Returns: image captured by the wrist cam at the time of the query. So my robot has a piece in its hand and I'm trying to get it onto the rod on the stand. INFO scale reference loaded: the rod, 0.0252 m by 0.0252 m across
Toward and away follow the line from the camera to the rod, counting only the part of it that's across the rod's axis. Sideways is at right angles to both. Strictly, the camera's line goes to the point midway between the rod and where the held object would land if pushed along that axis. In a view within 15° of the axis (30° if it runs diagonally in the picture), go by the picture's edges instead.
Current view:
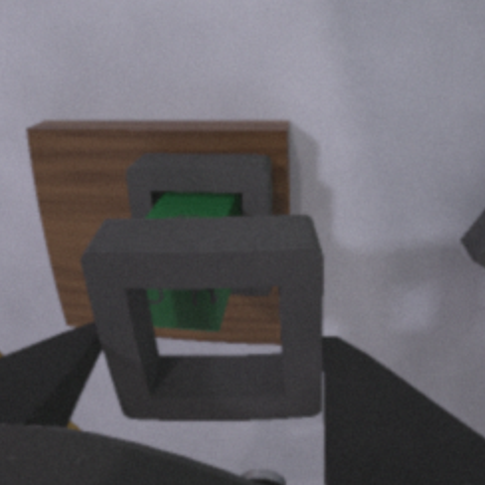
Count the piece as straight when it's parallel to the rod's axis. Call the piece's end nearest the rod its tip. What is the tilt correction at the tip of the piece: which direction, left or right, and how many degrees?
Right, 7°

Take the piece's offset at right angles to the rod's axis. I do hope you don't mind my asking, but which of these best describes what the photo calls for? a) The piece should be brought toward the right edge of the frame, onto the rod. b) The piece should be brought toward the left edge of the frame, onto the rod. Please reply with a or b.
b

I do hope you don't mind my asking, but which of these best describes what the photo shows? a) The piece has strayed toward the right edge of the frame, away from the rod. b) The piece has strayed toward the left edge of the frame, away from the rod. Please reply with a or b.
a

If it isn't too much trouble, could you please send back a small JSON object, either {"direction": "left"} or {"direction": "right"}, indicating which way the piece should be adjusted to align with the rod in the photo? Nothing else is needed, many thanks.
{"direction": "left"}

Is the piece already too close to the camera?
Yes

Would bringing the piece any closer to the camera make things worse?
Yes
